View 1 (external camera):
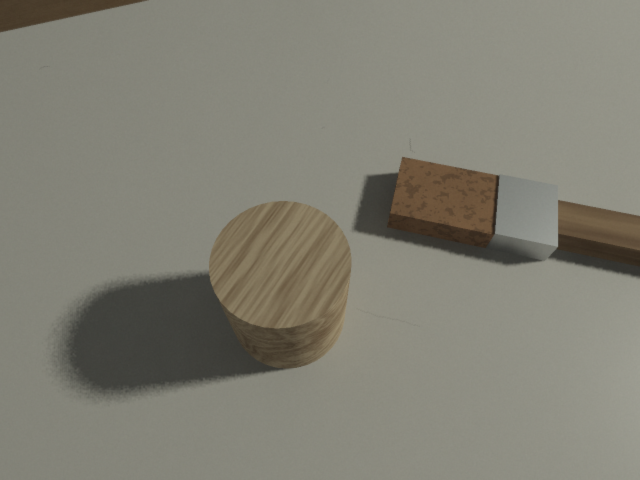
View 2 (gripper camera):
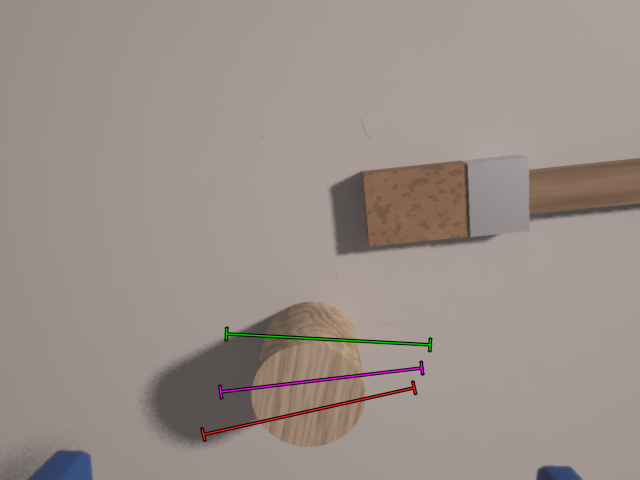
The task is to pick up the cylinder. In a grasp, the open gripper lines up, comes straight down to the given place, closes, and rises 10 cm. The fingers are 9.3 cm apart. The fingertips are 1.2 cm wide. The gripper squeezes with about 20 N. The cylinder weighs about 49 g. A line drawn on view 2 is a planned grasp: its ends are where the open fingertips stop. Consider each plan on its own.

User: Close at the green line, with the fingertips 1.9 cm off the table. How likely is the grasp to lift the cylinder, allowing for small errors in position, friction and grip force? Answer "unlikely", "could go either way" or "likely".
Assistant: likely

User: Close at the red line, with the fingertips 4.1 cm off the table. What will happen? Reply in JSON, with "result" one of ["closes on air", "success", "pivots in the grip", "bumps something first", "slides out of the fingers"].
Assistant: {"result": "success"}
